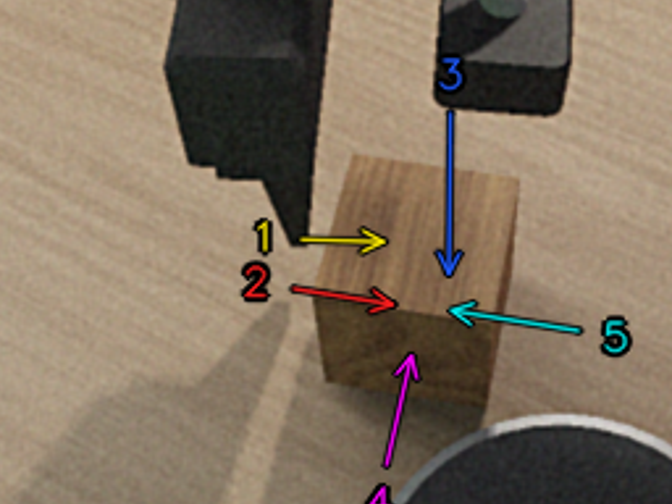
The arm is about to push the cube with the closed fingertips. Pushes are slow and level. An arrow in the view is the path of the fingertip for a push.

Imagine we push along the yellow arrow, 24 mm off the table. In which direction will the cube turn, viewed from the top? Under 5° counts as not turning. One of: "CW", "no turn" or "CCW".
CW
